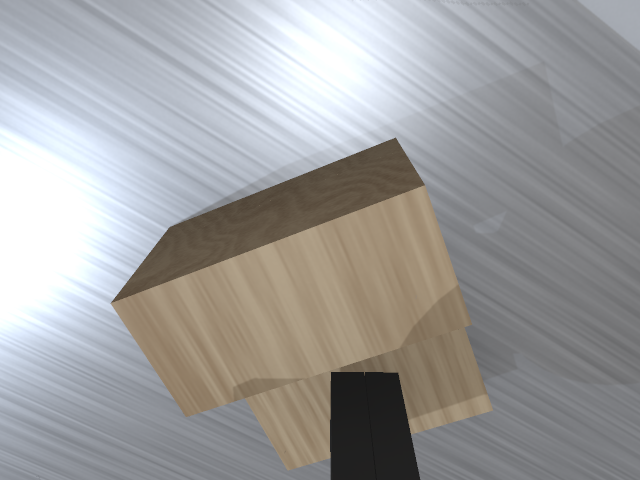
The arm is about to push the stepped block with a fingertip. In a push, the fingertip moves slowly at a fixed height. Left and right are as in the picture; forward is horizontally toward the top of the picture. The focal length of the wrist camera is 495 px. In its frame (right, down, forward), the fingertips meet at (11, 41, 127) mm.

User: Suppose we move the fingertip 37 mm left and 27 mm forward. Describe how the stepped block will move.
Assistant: It slides, and turns clockwise by about 25° (seen from above).
